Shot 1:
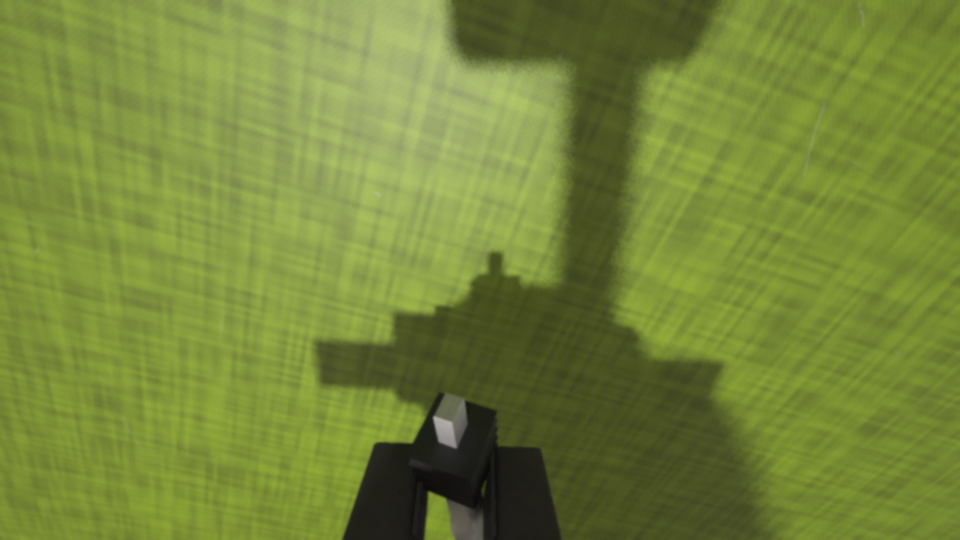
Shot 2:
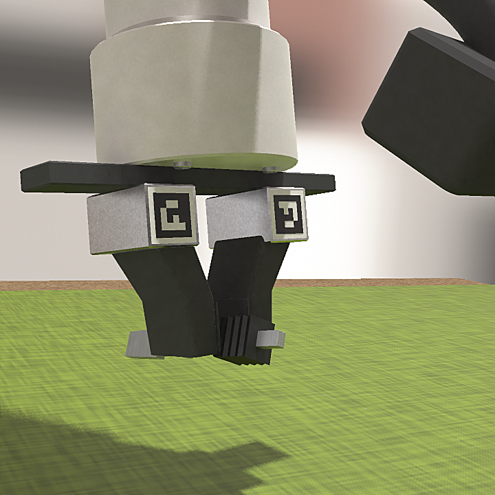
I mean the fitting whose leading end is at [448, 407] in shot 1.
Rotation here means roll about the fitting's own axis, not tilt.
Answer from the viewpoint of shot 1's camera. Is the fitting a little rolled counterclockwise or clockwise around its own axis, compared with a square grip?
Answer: clockwise
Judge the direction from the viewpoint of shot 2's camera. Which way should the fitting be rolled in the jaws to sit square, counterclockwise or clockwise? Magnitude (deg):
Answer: counterclockwise, 21 deg
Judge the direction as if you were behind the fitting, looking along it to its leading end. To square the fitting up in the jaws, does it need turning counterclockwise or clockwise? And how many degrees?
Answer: clockwise, 21 deg
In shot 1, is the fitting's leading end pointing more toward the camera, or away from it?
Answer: toward
